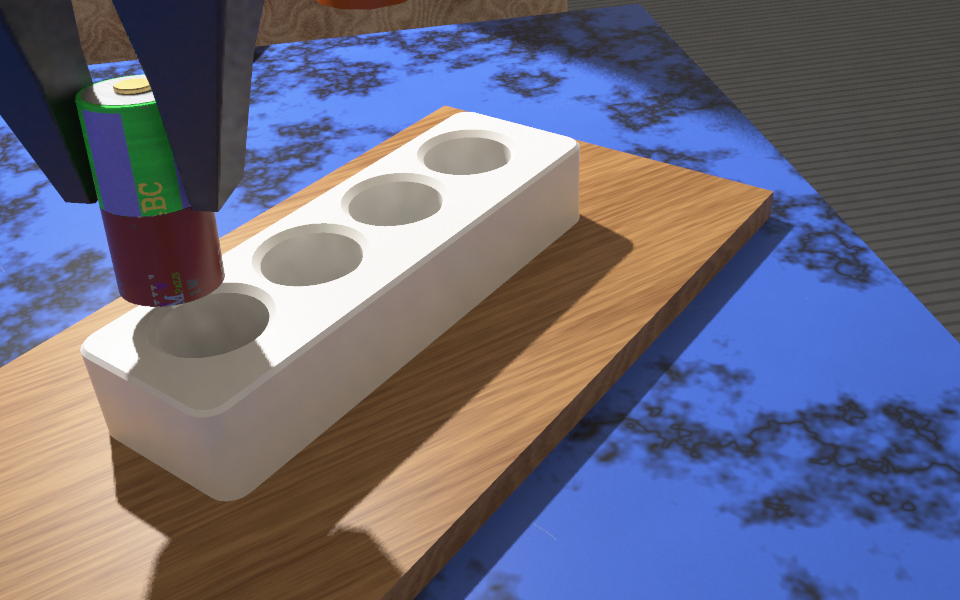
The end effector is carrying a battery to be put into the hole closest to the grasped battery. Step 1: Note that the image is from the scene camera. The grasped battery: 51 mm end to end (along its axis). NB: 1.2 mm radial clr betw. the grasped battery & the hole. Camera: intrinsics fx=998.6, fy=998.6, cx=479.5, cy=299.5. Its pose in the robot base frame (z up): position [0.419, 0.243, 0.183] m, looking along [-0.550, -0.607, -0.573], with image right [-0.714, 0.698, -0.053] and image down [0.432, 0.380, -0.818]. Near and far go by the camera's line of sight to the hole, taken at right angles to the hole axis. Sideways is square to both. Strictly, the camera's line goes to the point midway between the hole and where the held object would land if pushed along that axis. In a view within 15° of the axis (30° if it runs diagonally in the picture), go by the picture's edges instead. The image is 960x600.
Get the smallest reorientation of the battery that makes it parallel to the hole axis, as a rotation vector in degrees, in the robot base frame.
[-3, 5, 0]
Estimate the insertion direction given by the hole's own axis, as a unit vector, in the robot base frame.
[0.00, 0.00, -1.00]
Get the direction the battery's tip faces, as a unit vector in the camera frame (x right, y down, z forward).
[0.03, 0.88, 0.48]
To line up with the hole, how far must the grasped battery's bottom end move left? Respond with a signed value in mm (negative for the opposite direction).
-7
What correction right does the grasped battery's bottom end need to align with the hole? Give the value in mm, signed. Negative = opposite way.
7
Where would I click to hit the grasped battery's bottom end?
[172, 282]
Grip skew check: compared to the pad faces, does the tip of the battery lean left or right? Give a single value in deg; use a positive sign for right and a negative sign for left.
-0.3
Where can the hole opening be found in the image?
[211, 318]
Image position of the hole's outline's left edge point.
[154, 332]
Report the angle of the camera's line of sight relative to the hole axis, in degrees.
56.4°
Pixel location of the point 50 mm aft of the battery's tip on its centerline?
[134, 89]
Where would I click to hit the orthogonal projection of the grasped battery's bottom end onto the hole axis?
[204, 291]
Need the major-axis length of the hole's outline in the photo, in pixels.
116 px
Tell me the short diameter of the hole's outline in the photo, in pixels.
62 px
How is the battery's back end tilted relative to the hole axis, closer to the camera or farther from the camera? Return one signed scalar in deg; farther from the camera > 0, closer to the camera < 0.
5.3
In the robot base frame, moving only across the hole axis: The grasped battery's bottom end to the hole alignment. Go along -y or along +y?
+y
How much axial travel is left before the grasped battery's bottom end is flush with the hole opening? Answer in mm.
8 mm
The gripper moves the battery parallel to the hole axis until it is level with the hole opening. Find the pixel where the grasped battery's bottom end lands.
[180, 309]
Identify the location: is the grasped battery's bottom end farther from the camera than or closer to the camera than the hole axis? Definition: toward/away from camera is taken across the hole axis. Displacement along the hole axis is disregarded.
farther
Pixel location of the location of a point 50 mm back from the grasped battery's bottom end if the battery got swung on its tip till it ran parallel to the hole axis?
[121, 97]
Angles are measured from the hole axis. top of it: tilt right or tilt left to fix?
left
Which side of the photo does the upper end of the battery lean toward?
The right.
